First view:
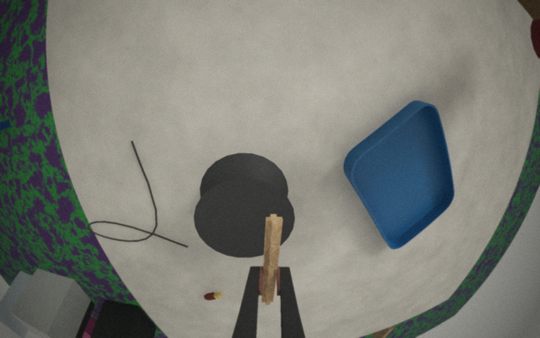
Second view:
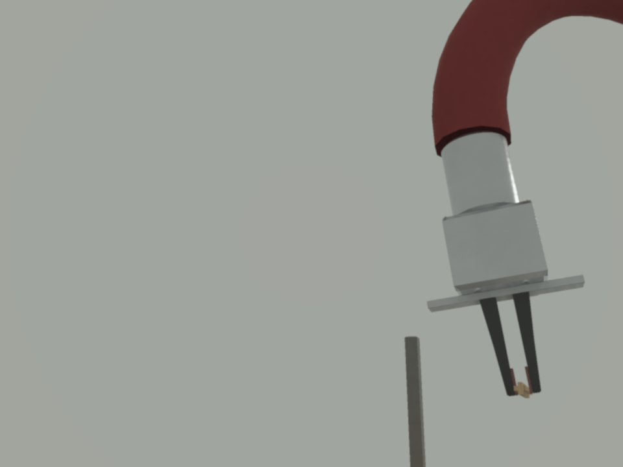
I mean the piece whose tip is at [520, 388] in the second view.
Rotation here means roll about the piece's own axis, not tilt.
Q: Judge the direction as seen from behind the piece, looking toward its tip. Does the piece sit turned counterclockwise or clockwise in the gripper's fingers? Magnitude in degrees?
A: counterclockwise, 7°
